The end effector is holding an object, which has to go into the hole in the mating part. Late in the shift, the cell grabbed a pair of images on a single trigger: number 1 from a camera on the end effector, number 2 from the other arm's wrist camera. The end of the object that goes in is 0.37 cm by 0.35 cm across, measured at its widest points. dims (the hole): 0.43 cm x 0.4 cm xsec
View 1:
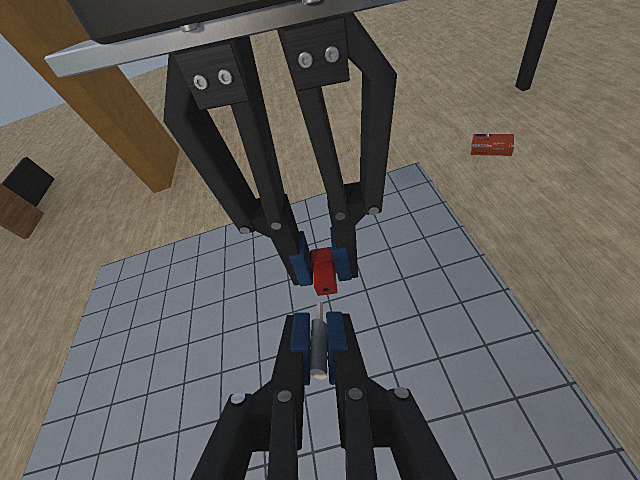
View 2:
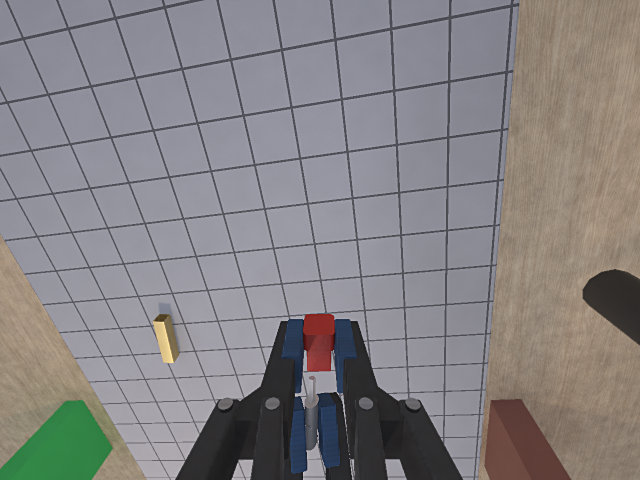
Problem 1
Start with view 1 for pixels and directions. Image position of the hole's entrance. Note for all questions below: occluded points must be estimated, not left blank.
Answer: [325, 289]

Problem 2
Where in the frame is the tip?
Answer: [319, 303]

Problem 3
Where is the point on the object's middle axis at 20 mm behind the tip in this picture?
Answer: [319, 337]

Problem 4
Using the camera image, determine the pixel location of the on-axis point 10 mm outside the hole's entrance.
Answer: [327, 306]

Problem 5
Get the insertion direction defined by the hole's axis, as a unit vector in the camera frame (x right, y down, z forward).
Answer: [-0.05, -0.76, 0.64]

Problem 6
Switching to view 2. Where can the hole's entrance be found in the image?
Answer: [319, 361]

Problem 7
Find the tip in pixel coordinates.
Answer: [312, 377]

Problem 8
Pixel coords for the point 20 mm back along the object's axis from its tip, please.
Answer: [311, 412]

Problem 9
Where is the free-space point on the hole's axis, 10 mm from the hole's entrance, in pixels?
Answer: [319, 376]

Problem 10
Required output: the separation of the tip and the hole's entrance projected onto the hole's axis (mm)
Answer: 9.0 mm

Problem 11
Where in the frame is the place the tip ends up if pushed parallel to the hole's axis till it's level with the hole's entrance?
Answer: [311, 364]

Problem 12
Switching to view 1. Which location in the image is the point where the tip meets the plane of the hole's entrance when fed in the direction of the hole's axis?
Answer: [318, 289]

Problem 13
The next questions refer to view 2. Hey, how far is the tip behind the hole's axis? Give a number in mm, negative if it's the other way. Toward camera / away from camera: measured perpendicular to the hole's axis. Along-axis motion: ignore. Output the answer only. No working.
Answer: -1.7

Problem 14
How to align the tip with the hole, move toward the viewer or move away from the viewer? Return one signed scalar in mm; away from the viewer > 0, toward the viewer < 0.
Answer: 1.7

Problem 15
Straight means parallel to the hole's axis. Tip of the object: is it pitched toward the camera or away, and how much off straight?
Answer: Away, 13°

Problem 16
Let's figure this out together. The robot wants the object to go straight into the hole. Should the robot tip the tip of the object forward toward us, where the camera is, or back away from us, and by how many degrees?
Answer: Forward toward us, 13 degrees.

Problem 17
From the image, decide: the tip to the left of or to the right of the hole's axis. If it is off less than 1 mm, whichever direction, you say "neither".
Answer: Left

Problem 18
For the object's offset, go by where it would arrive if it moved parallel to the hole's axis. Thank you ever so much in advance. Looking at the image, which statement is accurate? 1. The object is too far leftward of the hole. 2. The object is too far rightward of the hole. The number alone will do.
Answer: 1

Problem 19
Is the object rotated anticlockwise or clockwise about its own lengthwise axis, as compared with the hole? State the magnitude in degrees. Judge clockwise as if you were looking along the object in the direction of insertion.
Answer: Can't tell exactly from this view: somewhere between 6° clockwise and 36° anticlockwise. A closer look or another angle would help.

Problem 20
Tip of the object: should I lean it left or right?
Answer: Left.

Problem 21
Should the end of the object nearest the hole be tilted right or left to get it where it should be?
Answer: left
